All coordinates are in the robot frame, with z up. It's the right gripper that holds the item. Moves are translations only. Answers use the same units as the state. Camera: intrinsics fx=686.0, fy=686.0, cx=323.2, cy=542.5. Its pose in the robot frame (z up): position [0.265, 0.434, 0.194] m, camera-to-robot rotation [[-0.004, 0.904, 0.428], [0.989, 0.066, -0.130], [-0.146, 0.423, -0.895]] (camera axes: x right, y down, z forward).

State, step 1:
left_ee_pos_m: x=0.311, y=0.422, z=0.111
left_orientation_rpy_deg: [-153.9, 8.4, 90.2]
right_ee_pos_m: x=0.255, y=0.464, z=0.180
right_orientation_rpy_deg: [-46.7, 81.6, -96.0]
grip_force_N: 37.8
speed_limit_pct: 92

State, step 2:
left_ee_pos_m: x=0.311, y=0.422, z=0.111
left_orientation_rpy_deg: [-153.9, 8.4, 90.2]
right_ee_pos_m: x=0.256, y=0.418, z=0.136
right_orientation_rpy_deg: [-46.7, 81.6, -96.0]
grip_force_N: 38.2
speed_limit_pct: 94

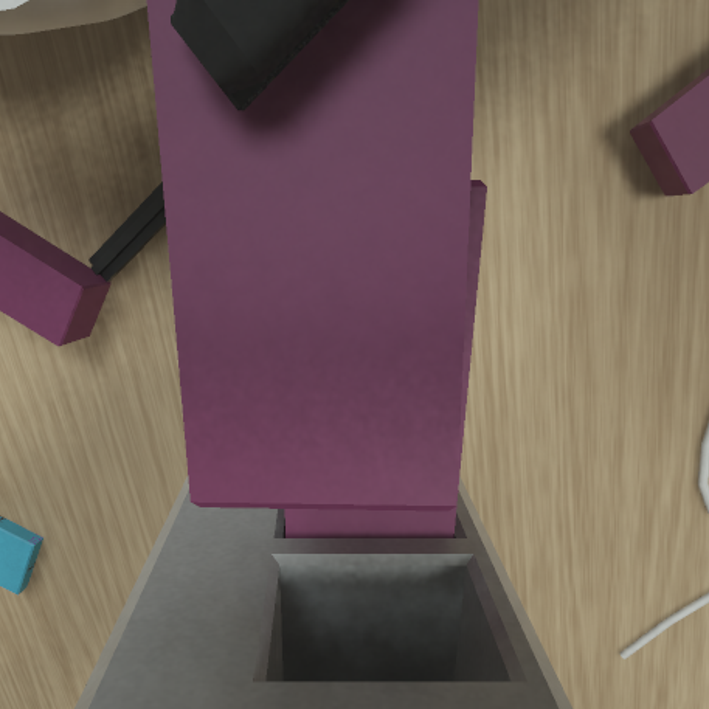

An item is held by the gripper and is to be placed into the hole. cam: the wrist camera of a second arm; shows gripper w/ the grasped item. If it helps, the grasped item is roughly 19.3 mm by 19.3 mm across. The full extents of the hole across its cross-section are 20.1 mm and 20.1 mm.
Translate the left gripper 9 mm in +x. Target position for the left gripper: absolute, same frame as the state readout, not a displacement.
x=0.320, y=0.422, z=0.111
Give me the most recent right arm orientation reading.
[-46.7, 81.6, -96.0]
